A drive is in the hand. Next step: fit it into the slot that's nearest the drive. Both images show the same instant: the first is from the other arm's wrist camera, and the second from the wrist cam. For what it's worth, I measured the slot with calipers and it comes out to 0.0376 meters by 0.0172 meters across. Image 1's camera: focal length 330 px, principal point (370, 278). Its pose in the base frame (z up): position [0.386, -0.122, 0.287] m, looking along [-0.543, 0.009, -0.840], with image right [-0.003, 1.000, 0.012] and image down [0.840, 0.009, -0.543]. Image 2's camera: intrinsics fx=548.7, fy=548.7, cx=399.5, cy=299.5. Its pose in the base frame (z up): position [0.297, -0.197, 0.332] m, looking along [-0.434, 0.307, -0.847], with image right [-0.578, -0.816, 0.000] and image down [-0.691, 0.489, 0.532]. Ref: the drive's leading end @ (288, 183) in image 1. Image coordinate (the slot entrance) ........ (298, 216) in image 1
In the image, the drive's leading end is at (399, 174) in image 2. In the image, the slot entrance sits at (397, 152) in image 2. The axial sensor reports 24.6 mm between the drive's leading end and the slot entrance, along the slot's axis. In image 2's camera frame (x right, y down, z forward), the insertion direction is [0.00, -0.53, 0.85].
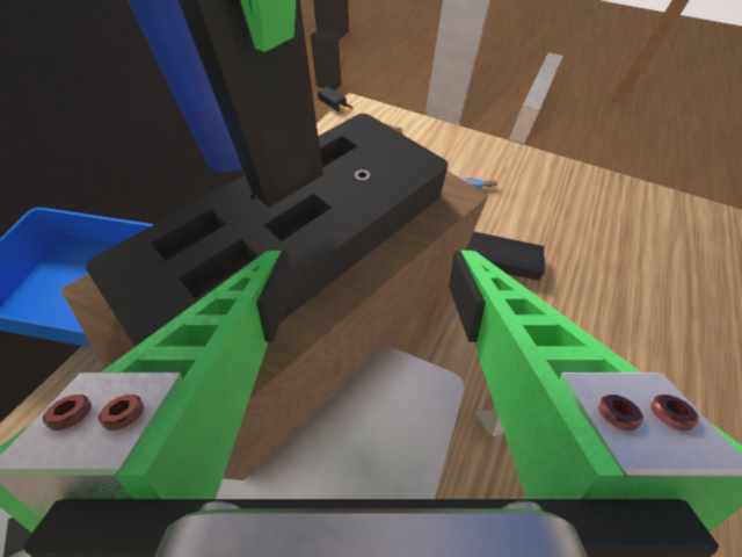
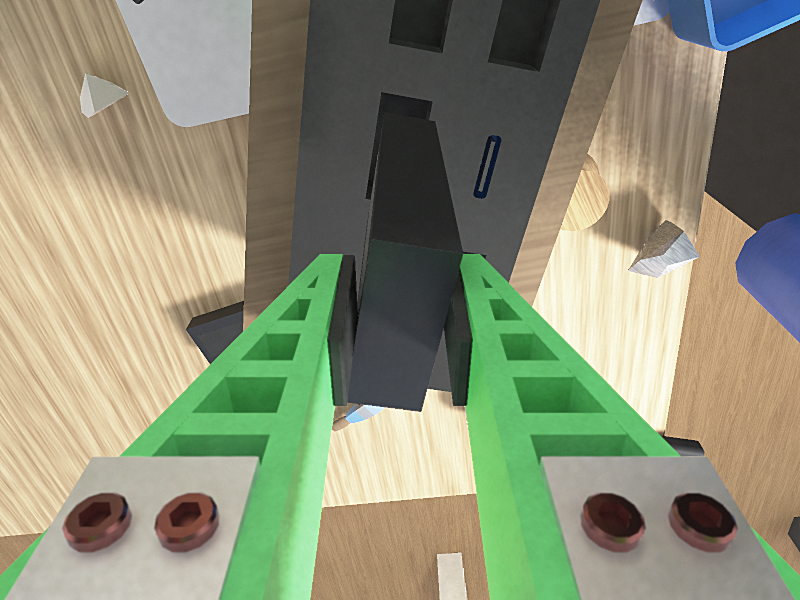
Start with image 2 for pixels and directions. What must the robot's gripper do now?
It's lined up and straight, so push it straight in.
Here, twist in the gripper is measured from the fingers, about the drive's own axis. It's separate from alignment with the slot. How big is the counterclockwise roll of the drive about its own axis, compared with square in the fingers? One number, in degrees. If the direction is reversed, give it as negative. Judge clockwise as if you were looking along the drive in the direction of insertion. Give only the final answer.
-10
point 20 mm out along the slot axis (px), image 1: (291, 190)
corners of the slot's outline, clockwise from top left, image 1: (263, 224), (313, 193), (332, 207), (281, 241)
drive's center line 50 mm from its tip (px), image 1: (263, 85)
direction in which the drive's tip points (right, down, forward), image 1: [-0.01, 0.54, 0.84]
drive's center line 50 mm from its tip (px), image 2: (399, 247)
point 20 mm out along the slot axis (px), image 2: (397, 171)
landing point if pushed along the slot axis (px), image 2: (399, 150)
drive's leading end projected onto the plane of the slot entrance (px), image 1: (296, 216)
